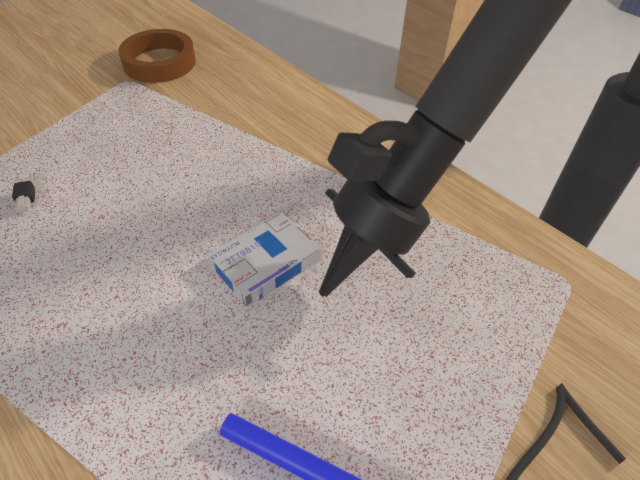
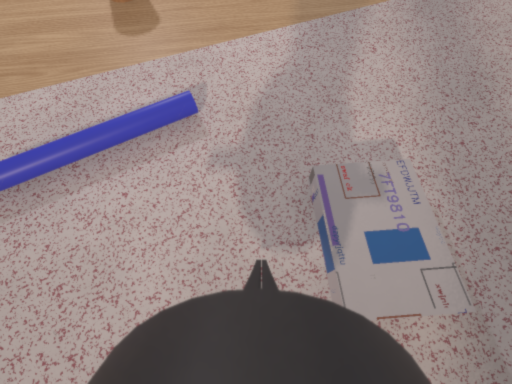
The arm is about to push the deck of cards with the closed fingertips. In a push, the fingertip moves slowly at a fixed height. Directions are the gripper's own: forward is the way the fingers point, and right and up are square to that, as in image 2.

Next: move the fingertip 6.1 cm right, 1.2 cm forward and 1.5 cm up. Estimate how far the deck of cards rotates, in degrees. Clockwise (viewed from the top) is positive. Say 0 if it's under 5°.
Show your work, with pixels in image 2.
The push goes from (261, 265) to (367, 232).
In image 2, it goes mostly right.
The center of mass is at (376, 232).
The push's line passes through the center of mass.
Pushing right, through the center of mass, slides it with almost no turn.
Answer: 0
